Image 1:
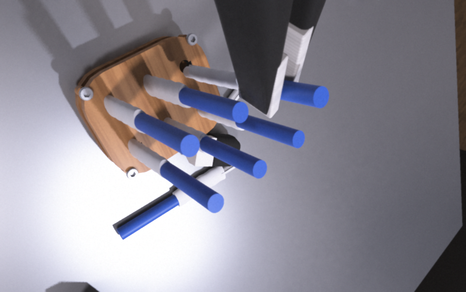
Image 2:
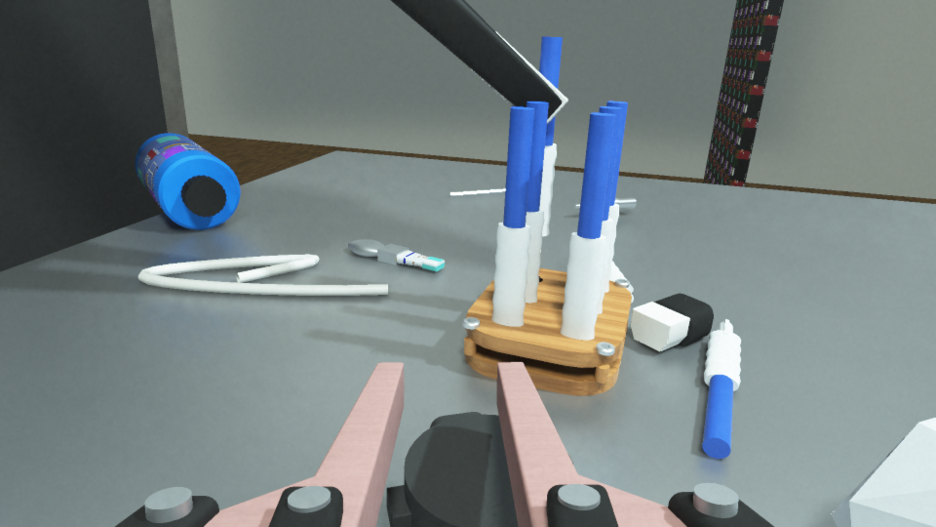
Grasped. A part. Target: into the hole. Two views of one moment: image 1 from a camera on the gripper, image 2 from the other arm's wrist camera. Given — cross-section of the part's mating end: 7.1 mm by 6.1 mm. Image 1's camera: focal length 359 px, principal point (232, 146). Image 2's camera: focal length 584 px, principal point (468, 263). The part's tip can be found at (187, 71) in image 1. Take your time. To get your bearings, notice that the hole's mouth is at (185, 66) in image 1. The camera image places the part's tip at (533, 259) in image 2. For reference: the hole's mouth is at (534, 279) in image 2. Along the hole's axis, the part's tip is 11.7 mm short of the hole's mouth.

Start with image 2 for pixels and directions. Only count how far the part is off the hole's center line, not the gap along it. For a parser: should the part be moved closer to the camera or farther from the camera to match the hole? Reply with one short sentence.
It should be moved farther from the camera.

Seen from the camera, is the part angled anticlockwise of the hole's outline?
Yes
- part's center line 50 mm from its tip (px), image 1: (242, 82)
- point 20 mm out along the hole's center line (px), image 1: (203, 69)
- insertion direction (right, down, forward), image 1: [-0.59, -0.25, 0.77]
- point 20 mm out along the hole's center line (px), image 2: (538, 239)
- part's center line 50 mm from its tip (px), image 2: (542, 150)
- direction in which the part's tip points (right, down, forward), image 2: [-0.04, 0.93, 0.36]
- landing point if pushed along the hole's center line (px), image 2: (531, 283)
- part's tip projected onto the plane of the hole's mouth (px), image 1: (177, 69)

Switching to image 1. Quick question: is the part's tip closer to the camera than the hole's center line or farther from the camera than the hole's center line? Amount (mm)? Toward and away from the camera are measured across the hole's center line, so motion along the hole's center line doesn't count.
closer, 4 mm

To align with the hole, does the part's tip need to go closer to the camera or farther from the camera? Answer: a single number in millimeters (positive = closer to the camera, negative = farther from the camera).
-4
